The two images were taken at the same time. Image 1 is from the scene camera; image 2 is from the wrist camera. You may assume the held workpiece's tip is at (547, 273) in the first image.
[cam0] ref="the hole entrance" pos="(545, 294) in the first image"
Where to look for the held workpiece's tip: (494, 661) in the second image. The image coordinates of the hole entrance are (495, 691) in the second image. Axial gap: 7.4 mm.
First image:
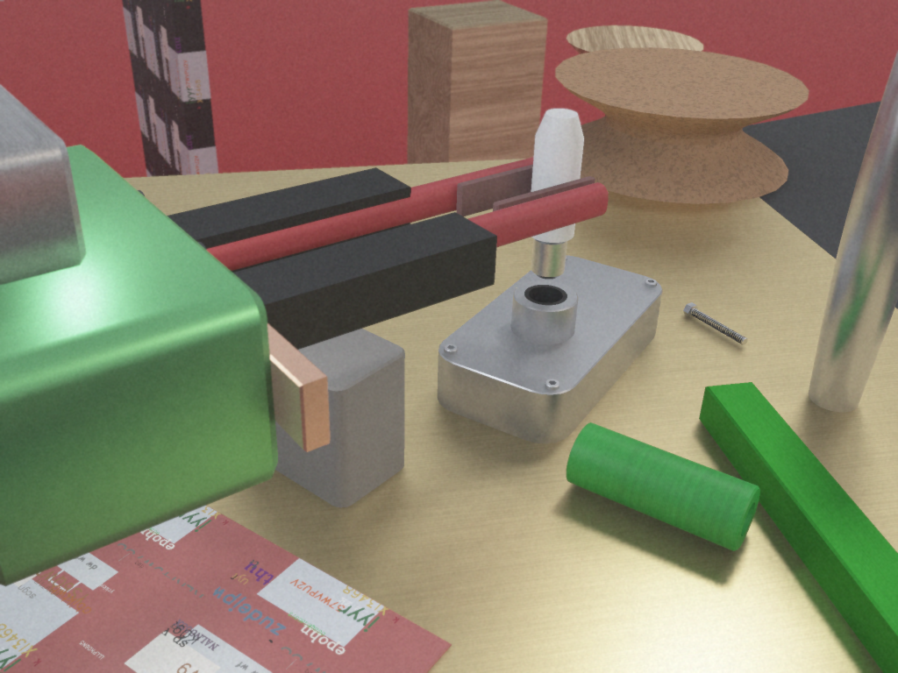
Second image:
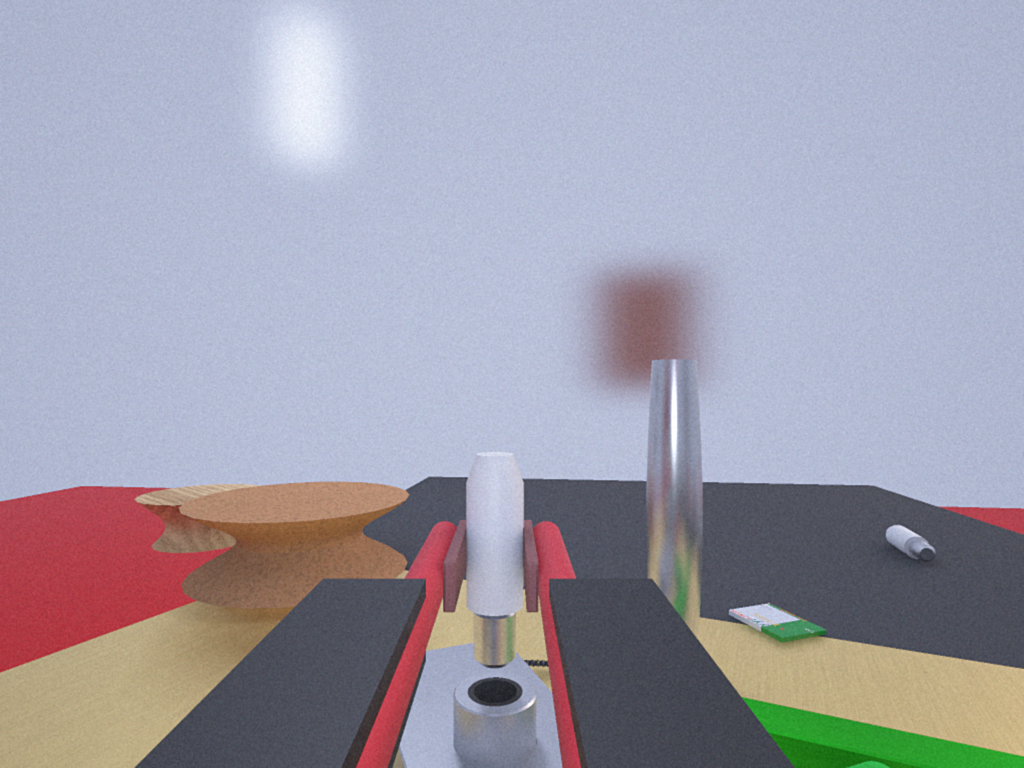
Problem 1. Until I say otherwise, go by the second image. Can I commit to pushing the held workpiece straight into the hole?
Yes. It's lined up and straight, so push it straight in.
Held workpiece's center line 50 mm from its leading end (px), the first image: (561, 117)
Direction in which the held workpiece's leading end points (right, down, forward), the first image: [-0.03, 0.86, 0.51]
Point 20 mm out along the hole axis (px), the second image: (495, 610)
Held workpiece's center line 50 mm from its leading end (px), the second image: (494, 458)
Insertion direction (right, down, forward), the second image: [0.00, 1.00, 0.00]
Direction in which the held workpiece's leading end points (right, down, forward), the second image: [0.00, 1.00, 0.00]
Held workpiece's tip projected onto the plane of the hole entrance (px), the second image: (494, 691)
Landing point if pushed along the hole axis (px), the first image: (545, 294)
